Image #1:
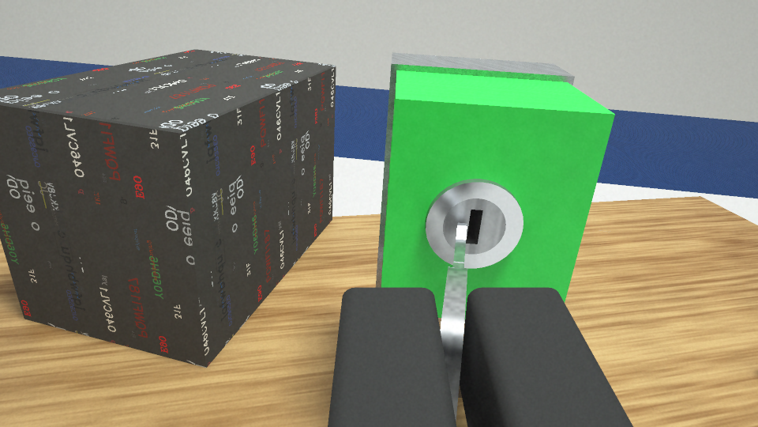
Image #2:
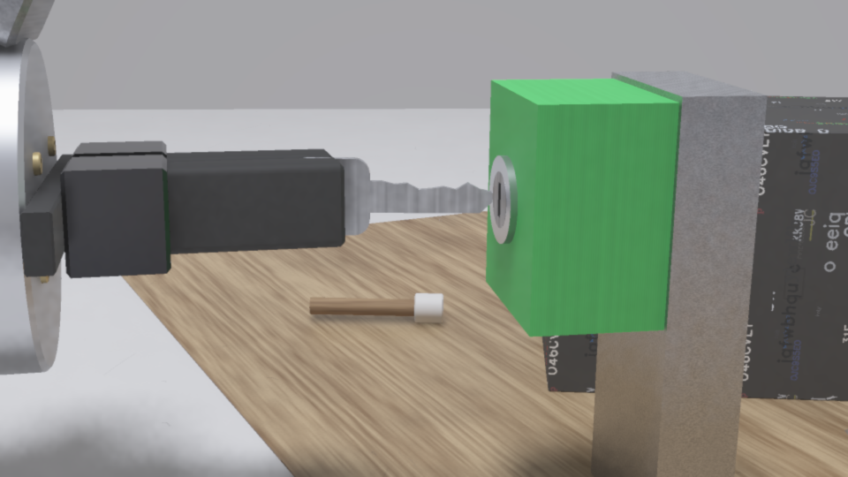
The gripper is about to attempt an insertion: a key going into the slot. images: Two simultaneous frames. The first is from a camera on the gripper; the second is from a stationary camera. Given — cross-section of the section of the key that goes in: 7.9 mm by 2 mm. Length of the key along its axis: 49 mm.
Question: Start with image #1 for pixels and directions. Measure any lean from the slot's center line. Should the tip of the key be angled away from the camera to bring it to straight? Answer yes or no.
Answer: no

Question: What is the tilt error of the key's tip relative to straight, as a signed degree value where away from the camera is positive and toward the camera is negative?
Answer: +3°

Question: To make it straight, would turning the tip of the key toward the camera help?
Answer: Yes

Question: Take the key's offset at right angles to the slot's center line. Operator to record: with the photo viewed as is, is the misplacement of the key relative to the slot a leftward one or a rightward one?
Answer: Leftward

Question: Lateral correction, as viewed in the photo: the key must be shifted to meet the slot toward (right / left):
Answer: Right

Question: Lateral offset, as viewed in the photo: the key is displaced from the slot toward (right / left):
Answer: Left

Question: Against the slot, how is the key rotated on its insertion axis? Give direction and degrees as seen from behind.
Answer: Anticlockwise 4°

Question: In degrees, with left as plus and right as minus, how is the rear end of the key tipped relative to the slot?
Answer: +8°

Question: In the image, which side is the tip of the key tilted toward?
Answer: Right

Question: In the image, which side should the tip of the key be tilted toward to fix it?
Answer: Left

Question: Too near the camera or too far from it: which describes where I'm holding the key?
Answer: Too near the camera.
